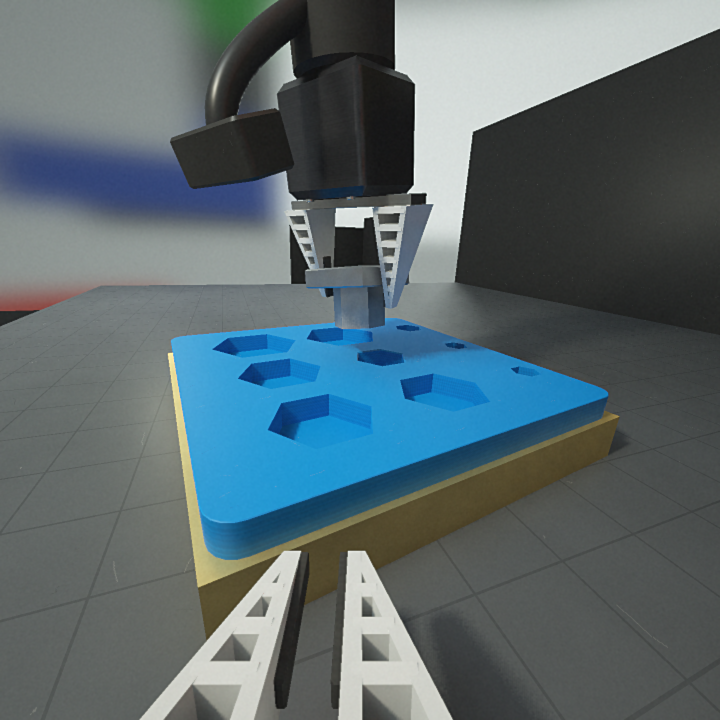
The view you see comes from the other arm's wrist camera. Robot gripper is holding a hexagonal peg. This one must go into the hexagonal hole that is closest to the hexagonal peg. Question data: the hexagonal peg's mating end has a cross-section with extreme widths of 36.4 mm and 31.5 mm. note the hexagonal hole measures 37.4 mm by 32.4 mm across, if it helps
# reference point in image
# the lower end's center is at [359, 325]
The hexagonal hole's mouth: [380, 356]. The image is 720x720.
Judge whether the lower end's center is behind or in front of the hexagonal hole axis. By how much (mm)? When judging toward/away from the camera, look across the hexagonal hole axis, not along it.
Can't tell exactly from this view: somewhere between 2 mm in front and 8 mm behind. A closer look or another angle would help.
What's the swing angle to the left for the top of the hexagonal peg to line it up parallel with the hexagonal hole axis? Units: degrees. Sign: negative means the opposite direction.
-4
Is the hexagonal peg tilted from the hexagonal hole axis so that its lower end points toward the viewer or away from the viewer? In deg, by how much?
Toward, 6°
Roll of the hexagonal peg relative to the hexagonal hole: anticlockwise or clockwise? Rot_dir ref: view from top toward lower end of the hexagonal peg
Anticlockwise
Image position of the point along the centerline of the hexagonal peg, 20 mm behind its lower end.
[358, 297]
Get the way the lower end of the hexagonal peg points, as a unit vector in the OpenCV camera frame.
[0.04, 0.97, 0.22]
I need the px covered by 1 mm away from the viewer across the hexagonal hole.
0.4
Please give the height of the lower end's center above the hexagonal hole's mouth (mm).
21 mm
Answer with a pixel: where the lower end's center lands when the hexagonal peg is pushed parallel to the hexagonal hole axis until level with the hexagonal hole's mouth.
[358, 353]
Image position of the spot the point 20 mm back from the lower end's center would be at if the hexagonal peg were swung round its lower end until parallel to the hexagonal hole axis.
[360, 297]
